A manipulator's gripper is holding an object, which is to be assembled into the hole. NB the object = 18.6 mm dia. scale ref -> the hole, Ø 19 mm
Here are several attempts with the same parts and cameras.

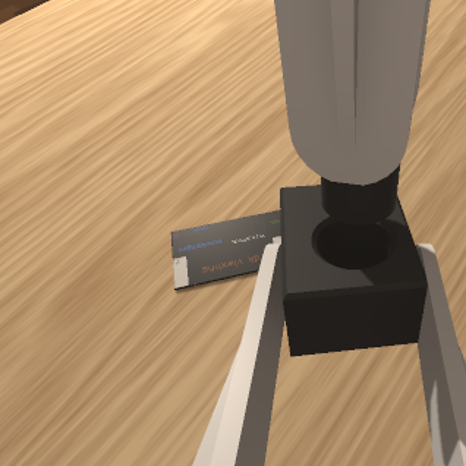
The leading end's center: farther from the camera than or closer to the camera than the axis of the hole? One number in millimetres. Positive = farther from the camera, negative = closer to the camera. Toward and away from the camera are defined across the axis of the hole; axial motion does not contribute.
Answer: +6.2
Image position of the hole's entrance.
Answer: (354, 238)

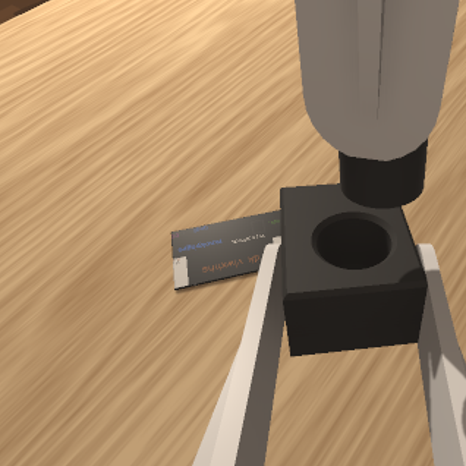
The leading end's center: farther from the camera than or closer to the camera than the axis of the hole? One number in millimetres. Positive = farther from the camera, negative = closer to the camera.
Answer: -0.3
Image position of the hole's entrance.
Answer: (354, 238)
